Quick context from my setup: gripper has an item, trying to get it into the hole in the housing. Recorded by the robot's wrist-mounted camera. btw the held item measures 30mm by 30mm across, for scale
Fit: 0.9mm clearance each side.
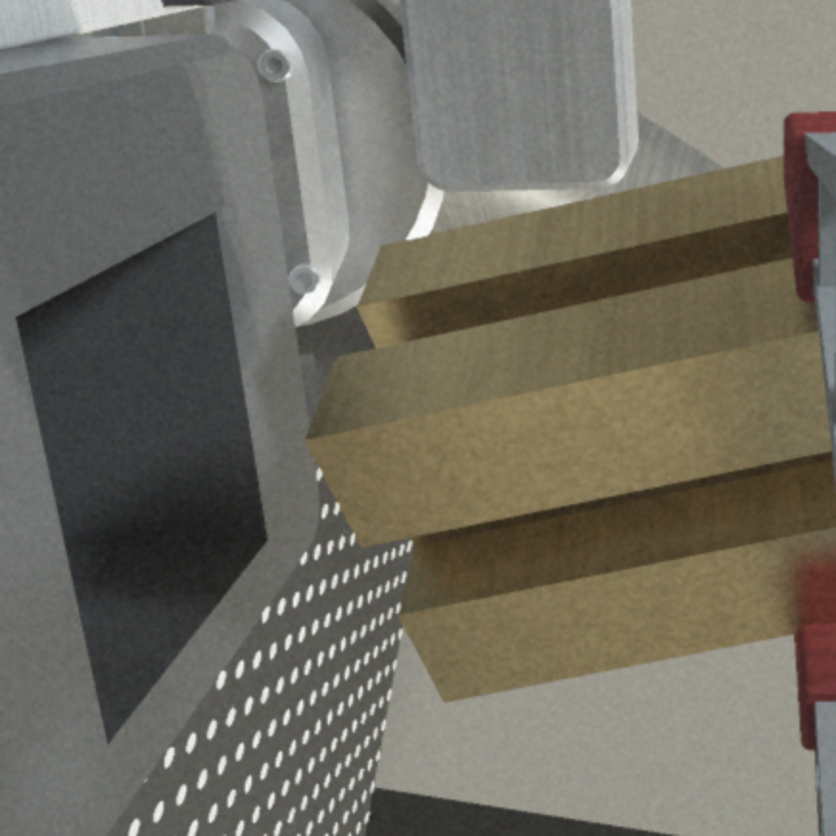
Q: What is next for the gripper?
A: Swing the item's back end 10° down in the image and 5° away from the camera, pivoting on its tip. Twist it 16° clockwise, as seen from its back end. Move the item 1.8 mm up in the image and 15.0 mm towards the camera. Then slide it straight in.
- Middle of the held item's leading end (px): [411, 465]
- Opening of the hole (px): [167, 451]
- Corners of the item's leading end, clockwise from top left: [381, 245], [485, 482], [444, 703], [304, 440]
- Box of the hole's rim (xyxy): [15, 211, 268, 745]
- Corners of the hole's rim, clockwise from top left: [15, 316], [215, 211], [268, 540], [107, 745]
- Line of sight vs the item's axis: 70°
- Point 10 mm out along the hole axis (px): [293, 447]
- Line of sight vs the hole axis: 65°
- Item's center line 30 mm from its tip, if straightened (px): [741, 456]
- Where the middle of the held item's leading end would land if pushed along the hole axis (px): [243, 470]
